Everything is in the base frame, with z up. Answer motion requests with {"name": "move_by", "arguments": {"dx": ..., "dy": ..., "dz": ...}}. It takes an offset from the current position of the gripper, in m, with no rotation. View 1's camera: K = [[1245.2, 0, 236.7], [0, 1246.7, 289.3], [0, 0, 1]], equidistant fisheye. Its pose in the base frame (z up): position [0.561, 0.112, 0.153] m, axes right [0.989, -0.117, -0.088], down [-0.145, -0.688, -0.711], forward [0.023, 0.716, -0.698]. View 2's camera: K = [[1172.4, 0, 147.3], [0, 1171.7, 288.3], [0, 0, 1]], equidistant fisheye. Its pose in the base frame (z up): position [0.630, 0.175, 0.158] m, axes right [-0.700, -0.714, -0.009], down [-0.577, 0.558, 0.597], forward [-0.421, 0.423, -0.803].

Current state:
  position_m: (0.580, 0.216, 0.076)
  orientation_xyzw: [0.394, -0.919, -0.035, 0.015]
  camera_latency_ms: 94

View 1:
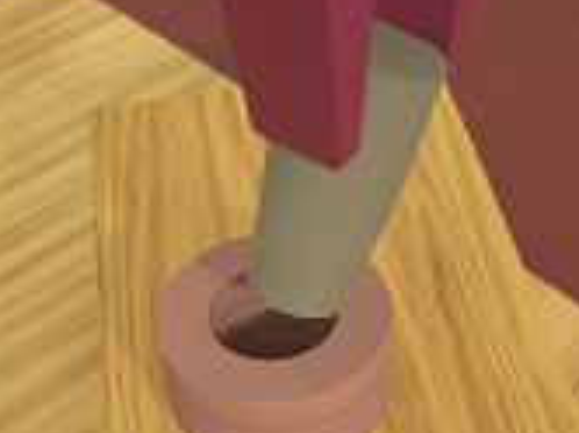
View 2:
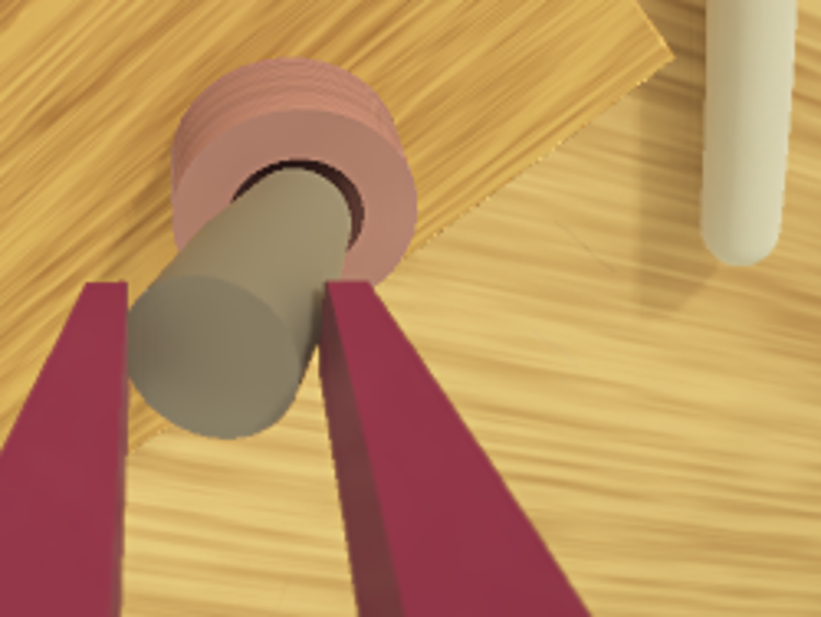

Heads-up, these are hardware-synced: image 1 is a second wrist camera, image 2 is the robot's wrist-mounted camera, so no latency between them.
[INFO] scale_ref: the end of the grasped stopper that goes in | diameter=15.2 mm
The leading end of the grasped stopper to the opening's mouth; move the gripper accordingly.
{"name": "move_by", "arguments": {"dx": -0.003, "dy": 0.002, "dz": -0.005}}
